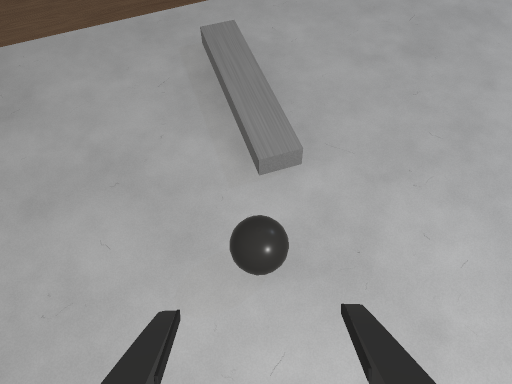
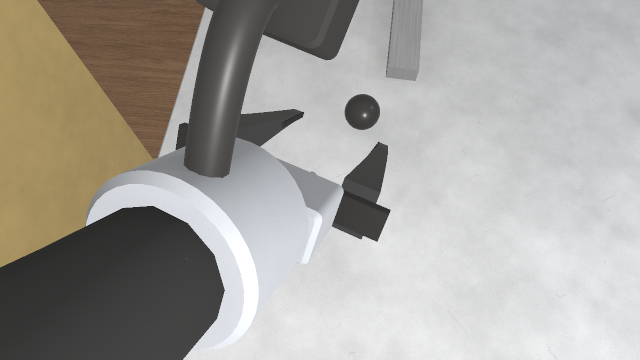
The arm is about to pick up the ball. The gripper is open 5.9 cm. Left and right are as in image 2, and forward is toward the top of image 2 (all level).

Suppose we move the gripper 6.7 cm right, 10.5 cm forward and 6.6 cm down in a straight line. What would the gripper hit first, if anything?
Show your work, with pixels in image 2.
Path of the gripper's tip: [339, 129] to [401, 77]
Height above the table: 6.0 cm to -0.6 cm
After 12.6 cm, a finger hits the table at [367, 72].
Answer: The table
